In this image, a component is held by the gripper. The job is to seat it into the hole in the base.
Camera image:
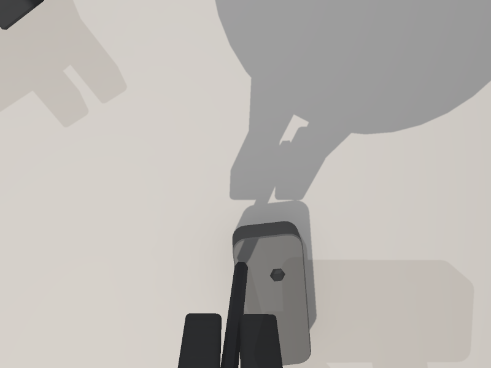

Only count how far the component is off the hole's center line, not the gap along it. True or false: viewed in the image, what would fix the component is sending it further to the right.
True
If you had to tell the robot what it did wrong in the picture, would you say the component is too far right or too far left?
I'd say it's too far left.
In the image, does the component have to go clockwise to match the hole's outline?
No.
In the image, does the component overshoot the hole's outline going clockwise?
Yes.
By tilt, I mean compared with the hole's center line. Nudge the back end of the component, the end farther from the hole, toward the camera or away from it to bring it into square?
Toward the camera
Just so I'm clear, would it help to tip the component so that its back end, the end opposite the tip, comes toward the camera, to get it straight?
Yes
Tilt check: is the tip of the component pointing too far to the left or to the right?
right
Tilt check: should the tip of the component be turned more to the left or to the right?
left
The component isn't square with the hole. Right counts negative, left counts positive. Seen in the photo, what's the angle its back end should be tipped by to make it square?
-7°
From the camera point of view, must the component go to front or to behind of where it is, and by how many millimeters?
To behind, 5.5 mm
